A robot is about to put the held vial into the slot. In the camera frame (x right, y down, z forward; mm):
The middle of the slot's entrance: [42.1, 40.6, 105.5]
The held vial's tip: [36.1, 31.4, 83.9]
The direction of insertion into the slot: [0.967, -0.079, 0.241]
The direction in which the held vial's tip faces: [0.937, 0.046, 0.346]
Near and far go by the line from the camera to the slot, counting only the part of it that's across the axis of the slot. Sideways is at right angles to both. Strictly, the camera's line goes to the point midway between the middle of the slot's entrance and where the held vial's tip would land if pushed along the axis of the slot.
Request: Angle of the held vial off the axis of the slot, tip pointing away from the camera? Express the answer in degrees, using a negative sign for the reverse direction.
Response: 9
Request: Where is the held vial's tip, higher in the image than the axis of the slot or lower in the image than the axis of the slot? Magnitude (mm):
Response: 0 mm
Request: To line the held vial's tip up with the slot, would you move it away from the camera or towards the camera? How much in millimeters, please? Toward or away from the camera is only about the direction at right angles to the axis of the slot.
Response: Away, 22 mm
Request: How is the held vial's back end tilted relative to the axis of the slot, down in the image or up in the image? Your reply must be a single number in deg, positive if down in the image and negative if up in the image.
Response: -4
